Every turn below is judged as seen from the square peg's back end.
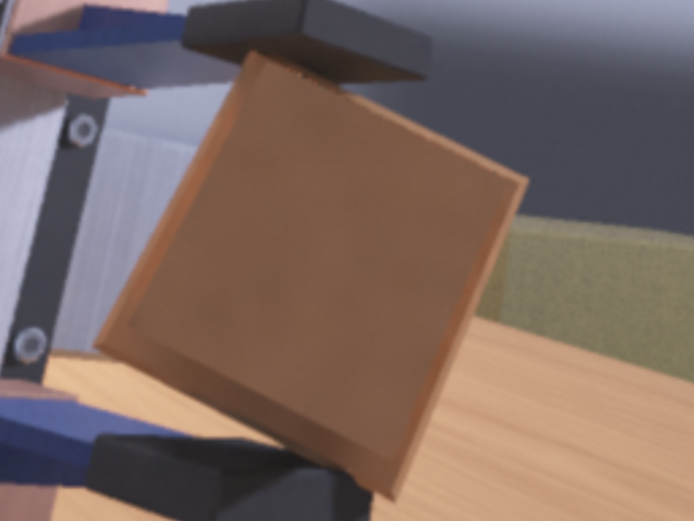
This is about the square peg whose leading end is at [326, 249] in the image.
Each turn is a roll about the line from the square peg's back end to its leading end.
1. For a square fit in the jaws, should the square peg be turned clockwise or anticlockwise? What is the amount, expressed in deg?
18° clockwise
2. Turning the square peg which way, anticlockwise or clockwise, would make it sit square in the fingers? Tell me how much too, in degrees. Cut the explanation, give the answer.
18° clockwise
